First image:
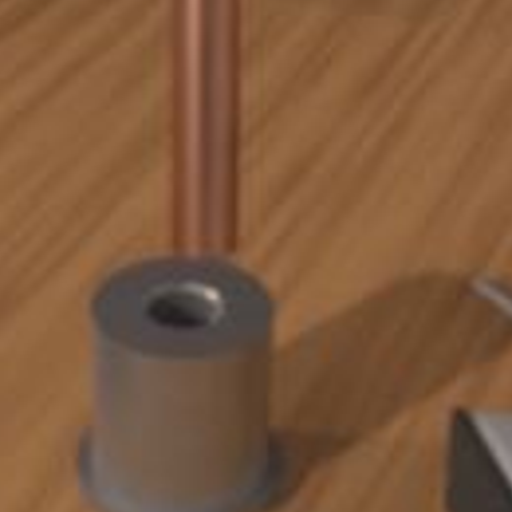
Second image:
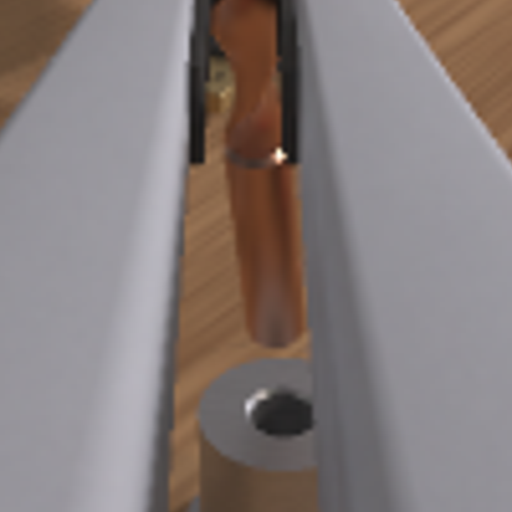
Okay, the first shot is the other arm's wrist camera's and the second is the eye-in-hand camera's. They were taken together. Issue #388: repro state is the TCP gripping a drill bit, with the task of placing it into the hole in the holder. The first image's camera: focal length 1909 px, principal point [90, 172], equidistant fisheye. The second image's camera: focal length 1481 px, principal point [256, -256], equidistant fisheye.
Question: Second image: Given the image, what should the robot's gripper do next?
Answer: Tilt the drill bit's top 4° right and 18° to the far side, pivoting on its bottom. Shift the drill bit 1.1 mm right and 5.0 mm to the near side. Then guide it straight in.
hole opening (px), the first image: [182, 305]
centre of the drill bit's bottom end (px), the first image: [204, 254]
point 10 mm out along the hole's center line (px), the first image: [183, 226]
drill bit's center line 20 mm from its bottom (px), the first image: [205, 64]
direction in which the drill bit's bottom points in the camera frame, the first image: [0.01, 0.98, 0.19]
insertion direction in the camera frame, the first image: [0.01, 0.87, 0.49]
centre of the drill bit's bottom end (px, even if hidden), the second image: [276, 326]
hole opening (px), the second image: [282, 412]
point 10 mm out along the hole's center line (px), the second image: [284, 351]
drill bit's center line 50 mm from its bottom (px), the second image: [246, 47]
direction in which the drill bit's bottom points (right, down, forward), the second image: [0.06, 0.81, 0.58]
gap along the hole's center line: 9.4 mm
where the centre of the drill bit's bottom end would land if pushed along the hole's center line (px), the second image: [274, 384]
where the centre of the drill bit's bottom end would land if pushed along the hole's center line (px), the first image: [203, 329]
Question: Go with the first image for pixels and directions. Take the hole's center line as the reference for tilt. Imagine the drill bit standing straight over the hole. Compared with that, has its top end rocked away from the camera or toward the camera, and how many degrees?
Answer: Away from the camera, 18 degrees.
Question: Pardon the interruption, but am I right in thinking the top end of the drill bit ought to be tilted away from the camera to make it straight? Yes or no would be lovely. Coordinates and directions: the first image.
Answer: No
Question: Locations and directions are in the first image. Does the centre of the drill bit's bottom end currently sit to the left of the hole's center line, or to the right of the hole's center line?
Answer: right
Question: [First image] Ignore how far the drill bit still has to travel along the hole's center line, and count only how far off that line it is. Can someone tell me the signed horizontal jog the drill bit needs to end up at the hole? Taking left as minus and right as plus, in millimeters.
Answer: -2.3 mm
